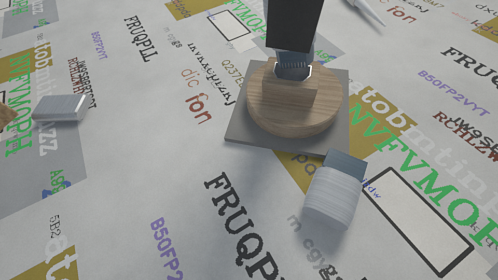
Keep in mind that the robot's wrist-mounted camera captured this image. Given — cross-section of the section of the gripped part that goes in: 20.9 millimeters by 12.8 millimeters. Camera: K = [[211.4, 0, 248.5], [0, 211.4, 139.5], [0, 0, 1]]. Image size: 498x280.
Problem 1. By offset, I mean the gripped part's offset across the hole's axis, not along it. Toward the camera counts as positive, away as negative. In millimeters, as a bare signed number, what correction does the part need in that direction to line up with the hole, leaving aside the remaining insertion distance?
4

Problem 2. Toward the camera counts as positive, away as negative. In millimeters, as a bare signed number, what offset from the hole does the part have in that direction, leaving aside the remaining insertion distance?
-4

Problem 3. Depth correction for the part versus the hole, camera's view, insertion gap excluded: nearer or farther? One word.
nearer

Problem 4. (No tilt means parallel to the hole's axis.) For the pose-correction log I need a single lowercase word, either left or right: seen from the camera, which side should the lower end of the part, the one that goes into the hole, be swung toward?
left

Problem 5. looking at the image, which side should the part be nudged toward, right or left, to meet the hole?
left

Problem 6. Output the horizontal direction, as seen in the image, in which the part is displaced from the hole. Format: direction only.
right
